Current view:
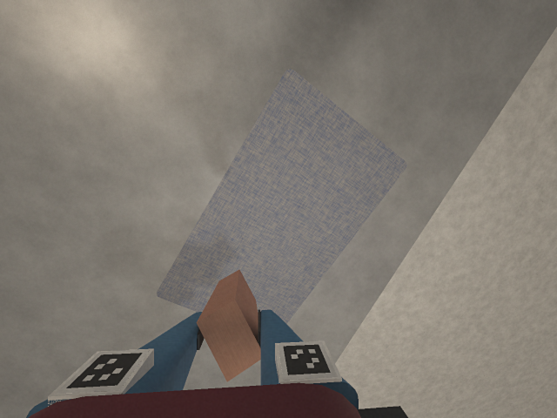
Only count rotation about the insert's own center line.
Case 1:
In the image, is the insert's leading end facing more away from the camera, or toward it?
away

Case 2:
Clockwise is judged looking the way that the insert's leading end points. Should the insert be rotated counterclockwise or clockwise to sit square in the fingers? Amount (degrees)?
clockwise, 29 deg
